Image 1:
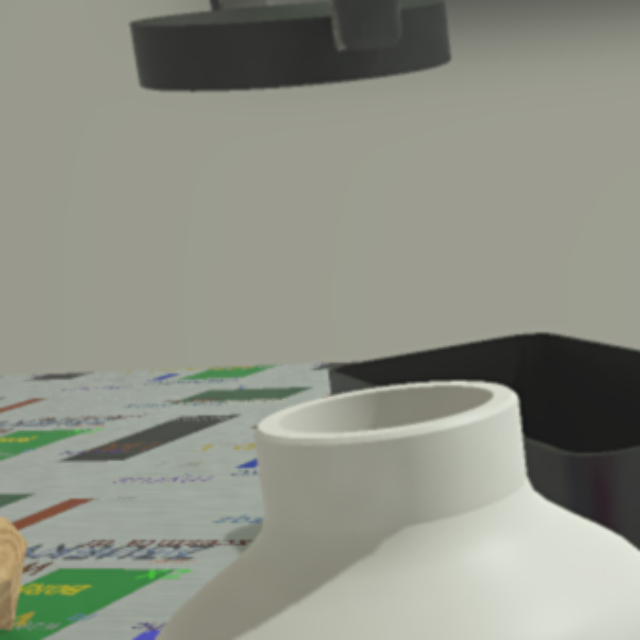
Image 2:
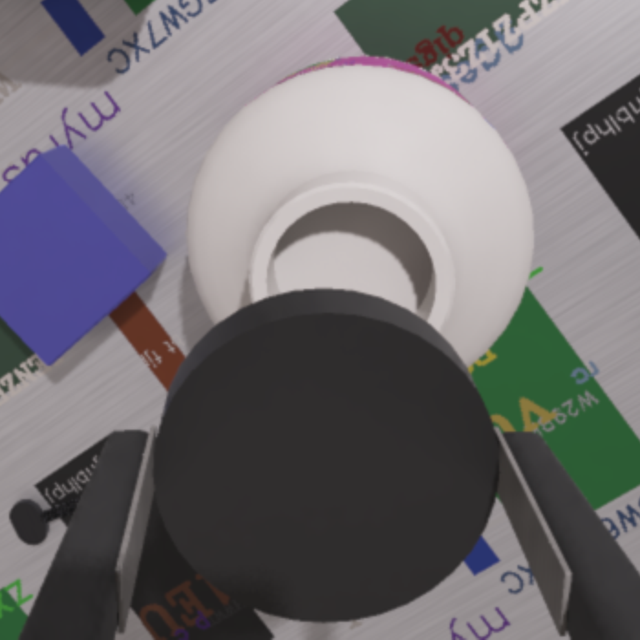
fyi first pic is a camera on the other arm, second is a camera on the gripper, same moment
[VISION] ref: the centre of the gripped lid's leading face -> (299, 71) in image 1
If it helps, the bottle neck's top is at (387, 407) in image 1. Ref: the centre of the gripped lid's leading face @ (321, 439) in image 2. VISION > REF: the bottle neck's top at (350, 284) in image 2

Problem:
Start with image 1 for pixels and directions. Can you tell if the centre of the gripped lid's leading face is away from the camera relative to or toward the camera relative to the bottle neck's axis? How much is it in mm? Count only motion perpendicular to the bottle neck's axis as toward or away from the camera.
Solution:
0 mm
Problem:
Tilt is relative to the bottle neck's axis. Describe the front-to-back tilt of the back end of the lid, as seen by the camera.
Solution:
Leaning toward the camera
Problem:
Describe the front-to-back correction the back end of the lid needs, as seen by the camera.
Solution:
Leaning away from the camera
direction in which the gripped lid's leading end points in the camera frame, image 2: [0.01, -0.24, 0.97]
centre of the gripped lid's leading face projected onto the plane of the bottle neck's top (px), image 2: (338, 314)
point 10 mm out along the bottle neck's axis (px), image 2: (348, 297)
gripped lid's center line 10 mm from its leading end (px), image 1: (292, 16)
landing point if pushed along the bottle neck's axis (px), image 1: (343, 414)
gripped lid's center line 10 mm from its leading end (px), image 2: (325, 471)
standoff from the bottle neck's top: 65 mm
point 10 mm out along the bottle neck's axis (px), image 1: (381, 356)
